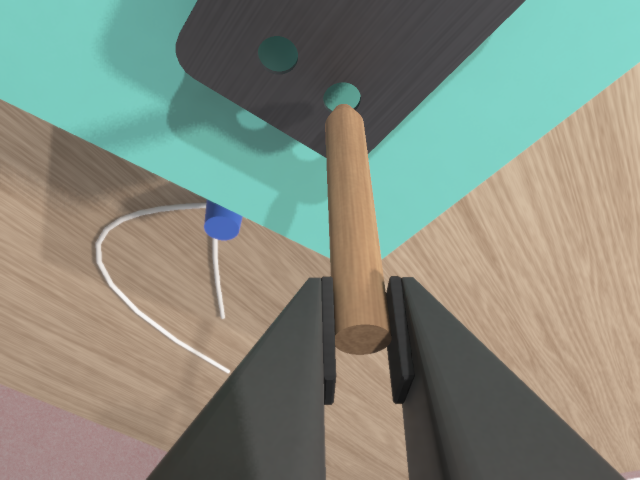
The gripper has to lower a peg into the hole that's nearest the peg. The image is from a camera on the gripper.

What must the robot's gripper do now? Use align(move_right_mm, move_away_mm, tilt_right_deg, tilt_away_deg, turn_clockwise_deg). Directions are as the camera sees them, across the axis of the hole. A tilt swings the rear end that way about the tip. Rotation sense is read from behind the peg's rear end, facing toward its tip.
align(-0.1, 0.2, 0, 0, 0)
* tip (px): (343, 112)
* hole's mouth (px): (341, 99)
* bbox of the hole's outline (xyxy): [323, 82, 360, 115]
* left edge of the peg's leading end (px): (333, 113)
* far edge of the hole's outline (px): (343, 115)
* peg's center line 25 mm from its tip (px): (348, 176)
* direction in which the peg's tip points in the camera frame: [-0.02, -0.74, 0.67]
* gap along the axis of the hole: 0.62 cm
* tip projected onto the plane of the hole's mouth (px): (342, 99)
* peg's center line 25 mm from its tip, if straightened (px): (348, 176)
